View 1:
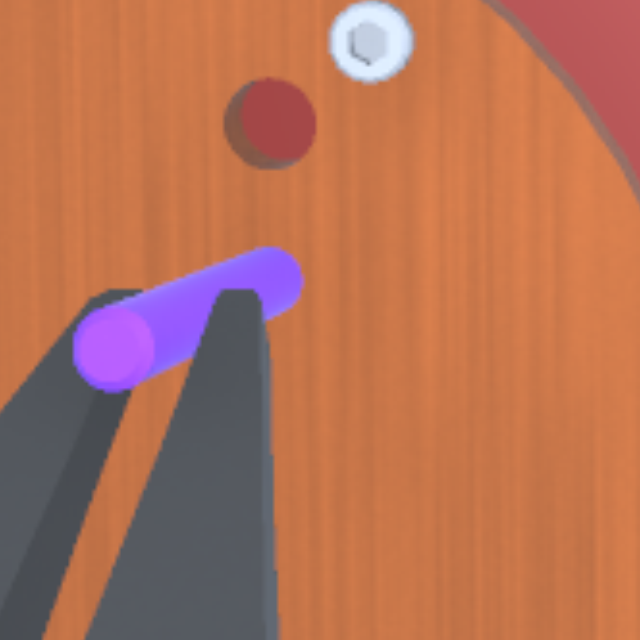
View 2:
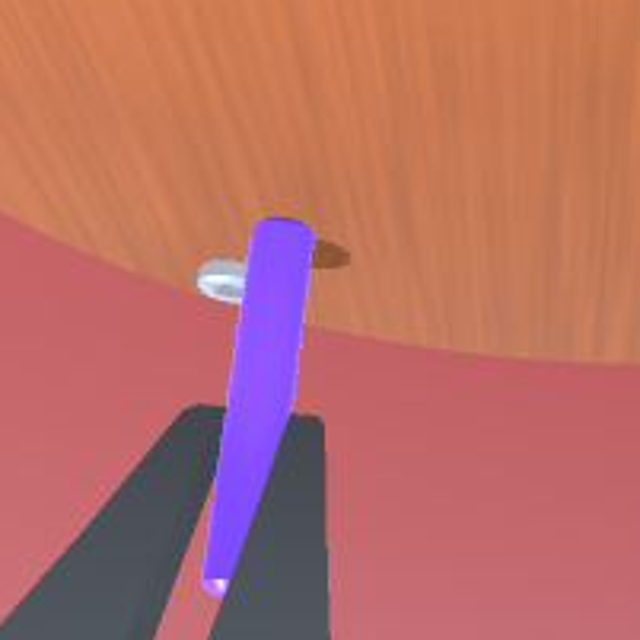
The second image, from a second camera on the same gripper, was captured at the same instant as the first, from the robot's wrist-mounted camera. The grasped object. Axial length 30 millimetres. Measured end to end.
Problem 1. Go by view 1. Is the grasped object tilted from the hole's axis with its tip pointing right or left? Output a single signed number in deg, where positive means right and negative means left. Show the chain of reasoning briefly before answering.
Tip at (271, 280)
30 mm back along its center line: (112, 349)
If it were straight, that would be at (132, 390)
The difference has a component of 20.2 px left
At about 16.18 px/mm, that's 20.2 / 16.18 = 1.2 mm
Its tail end leans asin(1.2 / 30) = 2° that way, so its tip points right
Answer: 2
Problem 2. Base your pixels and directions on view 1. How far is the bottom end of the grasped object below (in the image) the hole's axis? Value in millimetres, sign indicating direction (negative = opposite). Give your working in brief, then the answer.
Tip at (271, 280), hole at (270, 124)
Gap along the axis ≈ 2.3 mm
Pushed straight in, it lands at (279, 273)
Its miss has a component of 149.0 px down in the image
Scale that way ≈ 12.93 px/mm
Offset = 149.0 / 12.93 = 11.5 mm
Answer: 11.5
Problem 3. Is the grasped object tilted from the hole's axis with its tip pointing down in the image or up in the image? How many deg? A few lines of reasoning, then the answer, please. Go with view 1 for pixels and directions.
Tip at (271, 280)
30 mm back along its center line: (112, 349)
If it were straight, that would be at (132, 390)
The difference has a component of 40.1 px up in the image
At about 16.06 px/mm, that's 40.1 / 16.06 = 2.5 mm
Its tail end leans asin(2.5 / 30) = 5° that way, so its tip points down in the image
Answer: 5° down
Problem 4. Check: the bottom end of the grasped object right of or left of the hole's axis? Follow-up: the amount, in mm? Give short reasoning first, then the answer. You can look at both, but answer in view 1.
Tip at (271, 280), hole at (270, 124)
Gap along the axis ≈ 2.3 mm
Pushed straight in, it lands at (279, 273)
Its miss has a component of 7.5 px right
Scale that way ≈ 12.97 px/mm
Offset = 7.5 / 12.97 = 0.6 mm
Answer: 0.6 mm right
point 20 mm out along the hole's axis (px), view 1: (185, 169)
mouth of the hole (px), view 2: (312, 253)
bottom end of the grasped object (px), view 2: (284, 224)
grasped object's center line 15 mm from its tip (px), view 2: (260, 397)
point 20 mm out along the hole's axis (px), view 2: (271, 466)
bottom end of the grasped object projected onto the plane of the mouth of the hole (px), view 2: (289, 199)
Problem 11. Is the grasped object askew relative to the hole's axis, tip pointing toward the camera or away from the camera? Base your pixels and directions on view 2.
toward
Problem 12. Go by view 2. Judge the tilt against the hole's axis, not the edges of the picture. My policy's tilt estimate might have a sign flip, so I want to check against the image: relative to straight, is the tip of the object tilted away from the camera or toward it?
The tip is tilted toward the camera.
